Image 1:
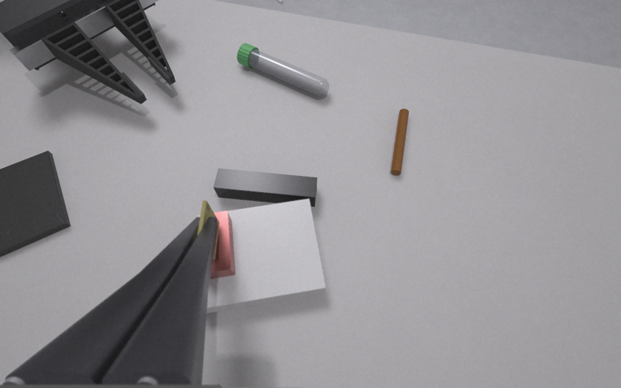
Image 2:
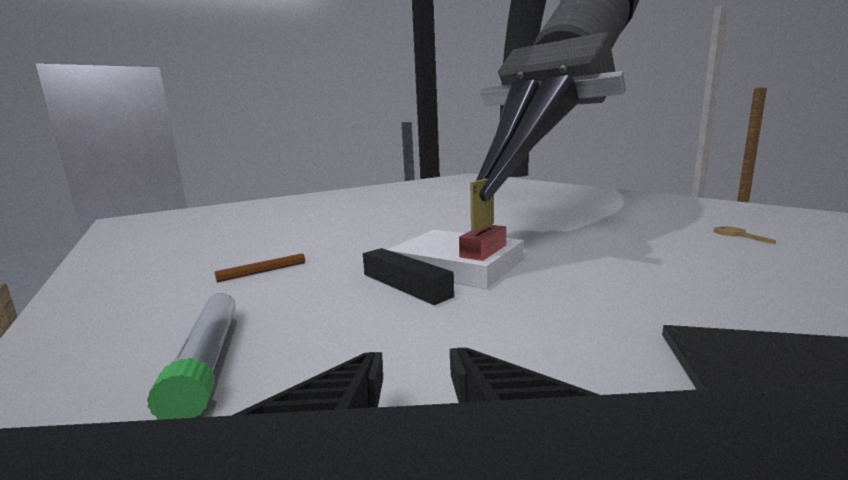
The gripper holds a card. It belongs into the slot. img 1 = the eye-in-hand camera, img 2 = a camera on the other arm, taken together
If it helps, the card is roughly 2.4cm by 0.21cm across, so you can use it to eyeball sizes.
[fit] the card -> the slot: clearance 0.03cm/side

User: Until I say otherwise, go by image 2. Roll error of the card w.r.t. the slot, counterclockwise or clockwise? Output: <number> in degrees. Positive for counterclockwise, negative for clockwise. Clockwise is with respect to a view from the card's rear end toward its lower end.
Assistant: -10
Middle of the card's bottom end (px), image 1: [215, 240]
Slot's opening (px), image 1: [215, 240]
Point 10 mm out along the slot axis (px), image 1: [211, 235]
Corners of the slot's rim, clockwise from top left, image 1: [212, 223], [216, 222], [218, 259], [214, 260]
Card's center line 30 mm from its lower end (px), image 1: [202, 221]
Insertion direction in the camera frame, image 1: [0.00, 0.46, 0.89]
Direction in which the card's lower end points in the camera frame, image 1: [0.00, 0.46, 0.89]
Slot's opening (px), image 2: [483, 231]
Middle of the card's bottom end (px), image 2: [482, 227]
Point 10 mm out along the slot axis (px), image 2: [483, 216]
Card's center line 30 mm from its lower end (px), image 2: [482, 182]
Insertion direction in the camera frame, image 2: [0.05, 0.97, 0.25]
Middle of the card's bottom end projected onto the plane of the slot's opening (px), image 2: [482, 231]
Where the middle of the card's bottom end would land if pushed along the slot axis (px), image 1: [216, 241]
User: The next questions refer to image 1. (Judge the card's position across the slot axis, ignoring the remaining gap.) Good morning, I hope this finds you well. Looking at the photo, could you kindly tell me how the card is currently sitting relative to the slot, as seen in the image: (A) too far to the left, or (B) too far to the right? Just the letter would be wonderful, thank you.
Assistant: B
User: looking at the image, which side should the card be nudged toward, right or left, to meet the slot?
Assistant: left
